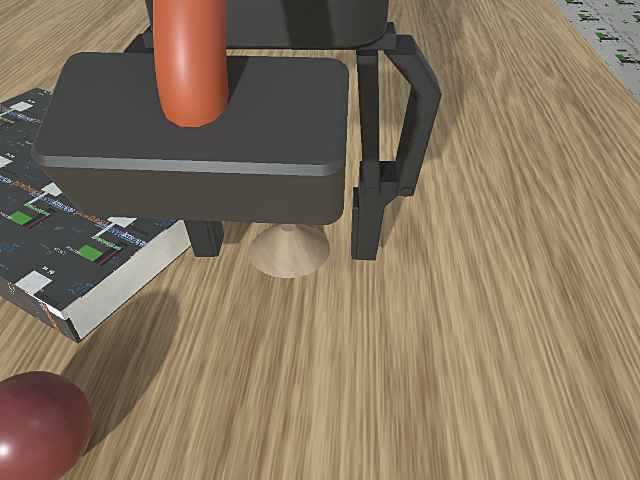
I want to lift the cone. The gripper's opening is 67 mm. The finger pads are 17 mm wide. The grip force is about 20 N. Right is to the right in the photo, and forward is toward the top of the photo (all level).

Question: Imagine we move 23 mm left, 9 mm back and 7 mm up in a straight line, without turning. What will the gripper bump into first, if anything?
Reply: The book
